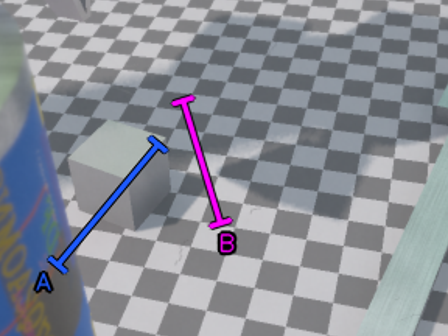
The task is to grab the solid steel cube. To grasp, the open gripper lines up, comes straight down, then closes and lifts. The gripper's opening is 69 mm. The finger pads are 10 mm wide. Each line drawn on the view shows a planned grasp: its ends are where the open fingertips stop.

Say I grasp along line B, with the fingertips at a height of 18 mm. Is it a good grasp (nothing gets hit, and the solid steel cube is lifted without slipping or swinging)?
No.
